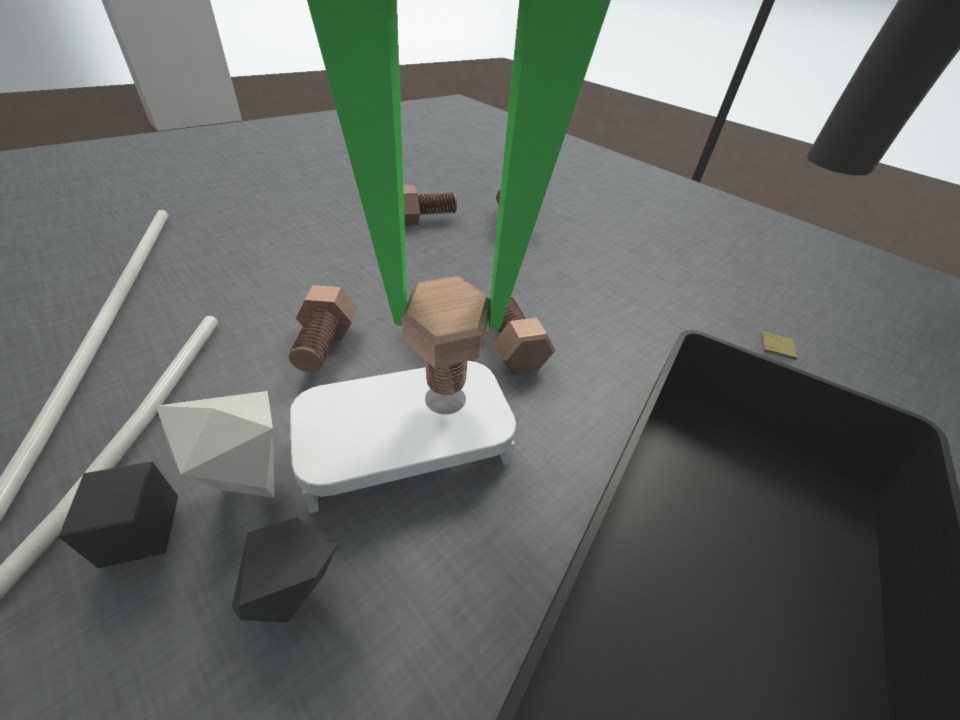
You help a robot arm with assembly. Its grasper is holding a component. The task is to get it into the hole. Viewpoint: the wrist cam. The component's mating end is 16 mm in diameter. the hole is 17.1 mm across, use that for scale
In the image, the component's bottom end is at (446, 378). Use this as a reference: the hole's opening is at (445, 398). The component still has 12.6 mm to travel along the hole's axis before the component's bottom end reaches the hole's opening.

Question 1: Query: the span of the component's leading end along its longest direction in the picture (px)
37

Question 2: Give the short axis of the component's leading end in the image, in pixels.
32

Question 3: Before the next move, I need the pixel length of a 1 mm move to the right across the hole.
2.4

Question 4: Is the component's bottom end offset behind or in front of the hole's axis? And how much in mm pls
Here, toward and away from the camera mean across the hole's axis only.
1.0 mm in front

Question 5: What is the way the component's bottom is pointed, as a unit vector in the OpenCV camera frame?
[-0.07, 0.54, 0.84]

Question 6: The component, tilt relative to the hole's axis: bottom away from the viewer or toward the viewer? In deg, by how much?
14° away

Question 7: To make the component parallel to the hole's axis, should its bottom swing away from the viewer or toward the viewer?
toward

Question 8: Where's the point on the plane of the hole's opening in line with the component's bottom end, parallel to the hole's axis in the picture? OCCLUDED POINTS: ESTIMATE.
(445, 400)

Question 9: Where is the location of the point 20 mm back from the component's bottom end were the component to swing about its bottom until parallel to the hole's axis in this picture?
(447, 340)

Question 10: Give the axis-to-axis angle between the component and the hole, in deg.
14
